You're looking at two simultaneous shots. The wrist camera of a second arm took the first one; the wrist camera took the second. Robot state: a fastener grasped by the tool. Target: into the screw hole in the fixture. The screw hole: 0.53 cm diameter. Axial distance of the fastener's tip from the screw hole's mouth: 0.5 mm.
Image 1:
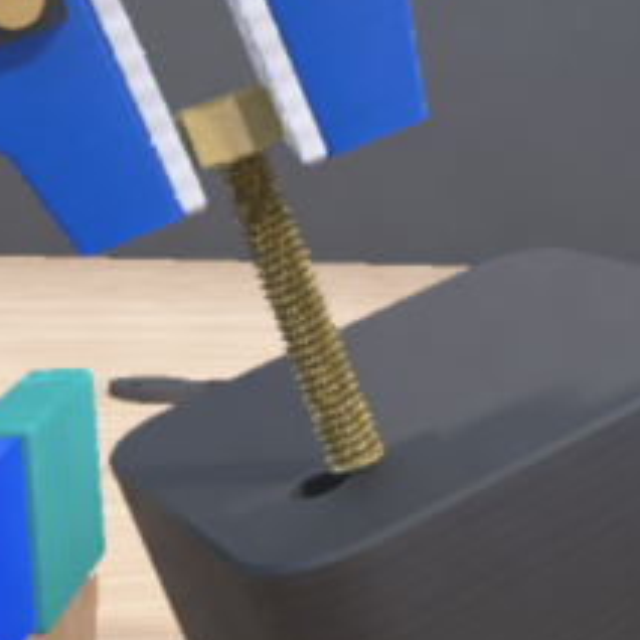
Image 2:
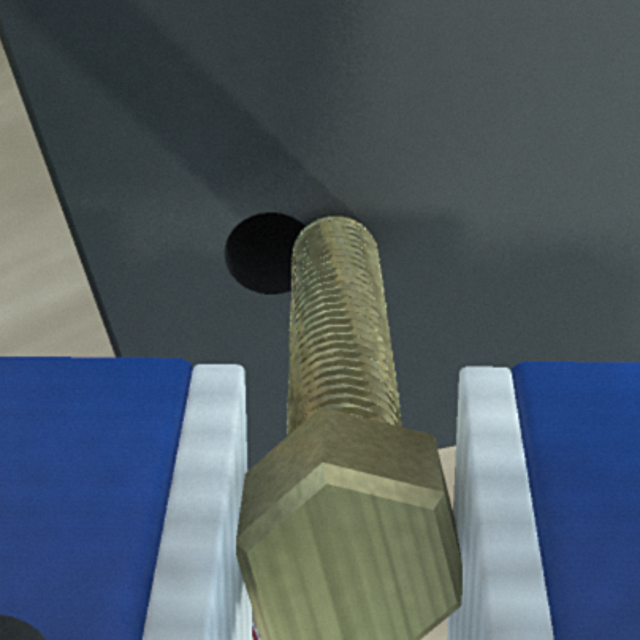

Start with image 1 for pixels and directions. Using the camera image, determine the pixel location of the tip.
(358, 462)
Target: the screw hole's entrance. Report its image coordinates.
(320, 484)
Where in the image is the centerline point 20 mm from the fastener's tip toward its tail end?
(273, 241)
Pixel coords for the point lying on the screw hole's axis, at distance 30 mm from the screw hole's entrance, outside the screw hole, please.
(189, 153)
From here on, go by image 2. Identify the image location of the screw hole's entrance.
(271, 254)
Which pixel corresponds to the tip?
(335, 254)
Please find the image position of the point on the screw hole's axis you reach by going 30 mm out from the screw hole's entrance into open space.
(252, 627)
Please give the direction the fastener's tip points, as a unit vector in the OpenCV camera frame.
[-0.04, -0.31, 0.95]
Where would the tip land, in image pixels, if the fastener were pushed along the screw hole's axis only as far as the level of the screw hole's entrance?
(334, 251)
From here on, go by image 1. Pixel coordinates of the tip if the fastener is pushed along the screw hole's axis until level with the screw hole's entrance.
(359, 467)
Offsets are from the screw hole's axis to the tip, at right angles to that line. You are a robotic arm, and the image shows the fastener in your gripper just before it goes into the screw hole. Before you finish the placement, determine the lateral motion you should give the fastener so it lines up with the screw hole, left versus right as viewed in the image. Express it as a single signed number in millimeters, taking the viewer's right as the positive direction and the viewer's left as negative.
-3.6 mm
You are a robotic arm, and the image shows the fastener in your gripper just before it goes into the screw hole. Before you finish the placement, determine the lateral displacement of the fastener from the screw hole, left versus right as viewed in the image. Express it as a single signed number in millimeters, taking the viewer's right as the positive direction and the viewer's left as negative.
+3.6 mm
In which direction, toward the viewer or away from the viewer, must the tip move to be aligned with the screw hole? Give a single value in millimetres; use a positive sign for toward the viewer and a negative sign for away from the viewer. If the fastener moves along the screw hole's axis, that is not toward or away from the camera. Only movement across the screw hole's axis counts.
+0.2
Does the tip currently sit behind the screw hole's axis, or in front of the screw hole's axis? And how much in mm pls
0.2 mm behind
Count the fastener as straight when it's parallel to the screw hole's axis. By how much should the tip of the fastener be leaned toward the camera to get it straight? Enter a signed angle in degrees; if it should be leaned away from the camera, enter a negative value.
-8°
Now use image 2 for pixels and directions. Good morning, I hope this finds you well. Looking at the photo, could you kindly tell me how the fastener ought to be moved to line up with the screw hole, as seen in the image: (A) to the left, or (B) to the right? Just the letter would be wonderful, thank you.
A
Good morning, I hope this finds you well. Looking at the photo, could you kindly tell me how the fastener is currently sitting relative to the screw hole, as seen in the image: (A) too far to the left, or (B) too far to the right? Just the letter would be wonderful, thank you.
B
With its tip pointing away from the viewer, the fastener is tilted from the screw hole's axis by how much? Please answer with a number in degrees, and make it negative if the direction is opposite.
+8
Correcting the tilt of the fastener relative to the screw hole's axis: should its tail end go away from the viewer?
yes
